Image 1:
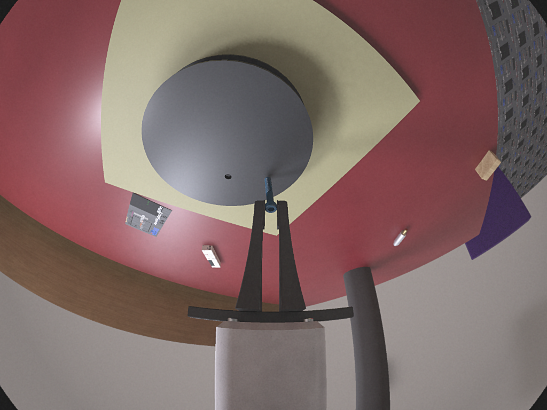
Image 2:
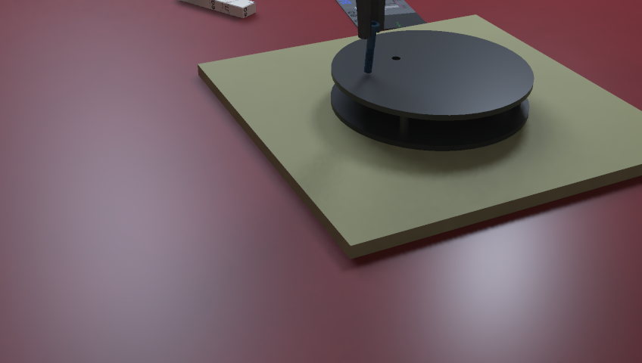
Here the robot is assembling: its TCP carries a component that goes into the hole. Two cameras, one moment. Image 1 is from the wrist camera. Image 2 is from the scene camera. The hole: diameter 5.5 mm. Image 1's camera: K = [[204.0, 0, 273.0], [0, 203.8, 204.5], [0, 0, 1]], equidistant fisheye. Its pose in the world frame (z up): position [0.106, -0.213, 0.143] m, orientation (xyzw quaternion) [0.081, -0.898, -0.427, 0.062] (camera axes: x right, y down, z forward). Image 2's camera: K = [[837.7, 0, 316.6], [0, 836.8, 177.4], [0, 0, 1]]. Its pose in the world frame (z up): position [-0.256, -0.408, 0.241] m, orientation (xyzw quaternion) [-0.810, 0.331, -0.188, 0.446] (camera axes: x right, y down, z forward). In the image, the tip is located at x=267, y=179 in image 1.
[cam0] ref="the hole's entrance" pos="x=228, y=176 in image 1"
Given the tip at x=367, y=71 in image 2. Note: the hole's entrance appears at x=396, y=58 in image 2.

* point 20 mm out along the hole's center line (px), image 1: x=225, y=196
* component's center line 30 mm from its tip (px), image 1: x=271, y=208
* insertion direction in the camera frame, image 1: [-0.04, -0.78, 0.63]
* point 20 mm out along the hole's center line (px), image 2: x=398, y=27
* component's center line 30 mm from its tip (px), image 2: x=372, y=25
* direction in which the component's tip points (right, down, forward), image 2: [-0.06, 0.79, 0.60]
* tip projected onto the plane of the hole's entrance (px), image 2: x=367, y=74
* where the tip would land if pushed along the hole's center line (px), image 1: x=267, y=177
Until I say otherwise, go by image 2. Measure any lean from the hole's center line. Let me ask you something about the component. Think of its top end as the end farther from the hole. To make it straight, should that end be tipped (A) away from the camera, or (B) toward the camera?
A
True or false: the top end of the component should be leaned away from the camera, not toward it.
True
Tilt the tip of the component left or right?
Right
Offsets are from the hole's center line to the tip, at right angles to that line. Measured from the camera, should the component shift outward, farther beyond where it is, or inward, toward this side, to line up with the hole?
Outward
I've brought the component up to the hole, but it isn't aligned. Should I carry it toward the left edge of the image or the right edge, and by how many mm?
The right edge, 16.4 mm
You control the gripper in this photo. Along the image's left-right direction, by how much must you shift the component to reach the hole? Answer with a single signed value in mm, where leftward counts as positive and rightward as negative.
-16.4 mm
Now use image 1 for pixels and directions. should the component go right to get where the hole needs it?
no
